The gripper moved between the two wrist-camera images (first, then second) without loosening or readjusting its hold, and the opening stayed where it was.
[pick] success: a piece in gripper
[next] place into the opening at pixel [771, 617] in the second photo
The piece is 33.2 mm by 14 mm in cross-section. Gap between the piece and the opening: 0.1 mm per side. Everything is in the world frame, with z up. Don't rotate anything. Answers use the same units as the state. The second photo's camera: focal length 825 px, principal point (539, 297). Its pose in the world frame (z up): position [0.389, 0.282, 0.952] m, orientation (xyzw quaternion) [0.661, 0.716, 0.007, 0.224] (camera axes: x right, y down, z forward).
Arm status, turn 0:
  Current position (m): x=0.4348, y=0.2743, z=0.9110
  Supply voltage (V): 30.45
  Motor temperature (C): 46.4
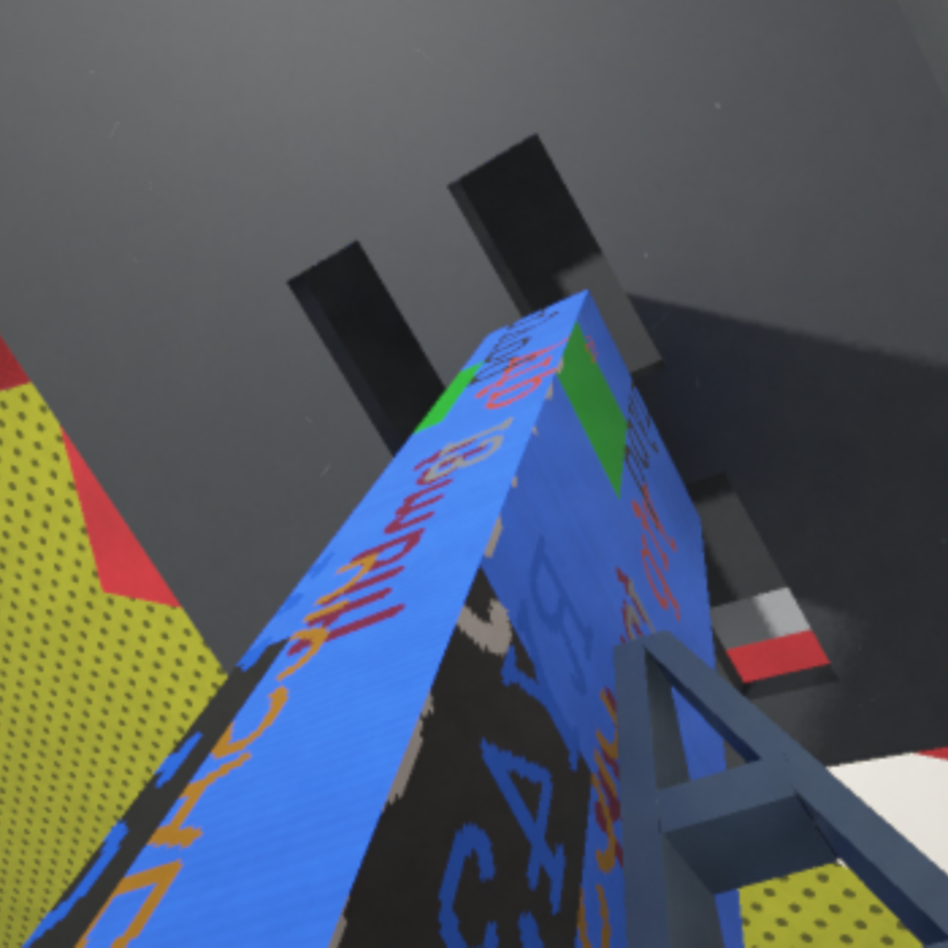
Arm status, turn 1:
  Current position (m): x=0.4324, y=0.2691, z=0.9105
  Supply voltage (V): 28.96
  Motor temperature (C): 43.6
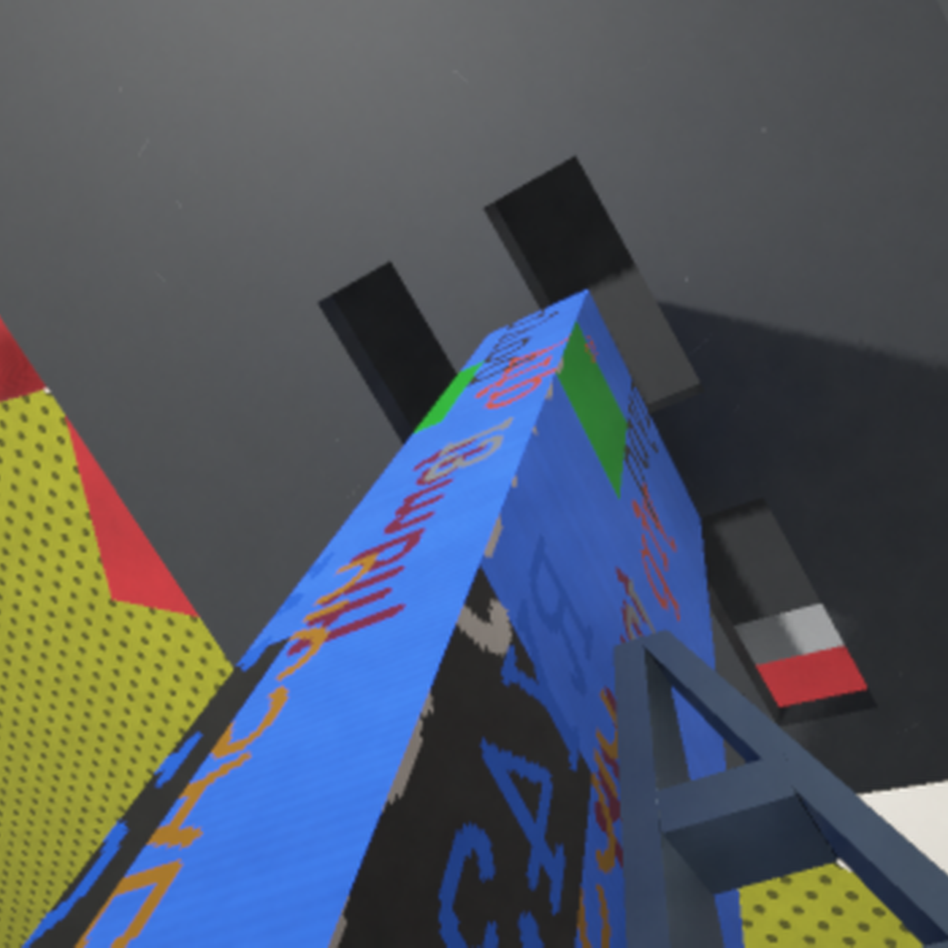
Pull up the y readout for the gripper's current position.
0.2691 m

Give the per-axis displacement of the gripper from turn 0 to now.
x=-0.0024, y=-0.0052, z=-0.0005

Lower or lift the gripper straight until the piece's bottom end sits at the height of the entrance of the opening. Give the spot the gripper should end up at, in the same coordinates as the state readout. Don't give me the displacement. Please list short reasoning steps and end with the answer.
Now at x=0.4324, y=0.2691, z=0.9105
Move by x=0.0000, y=0.0000, z=-0.0025
x: 0.4324 + 0.0000 = 0.4324
y: 0.2691 + 0.0000 = 0.2691
z: 0.9105 - 0.0025 = 0.9080
Answer: x=0.4324, y=0.2691, z=0.9080
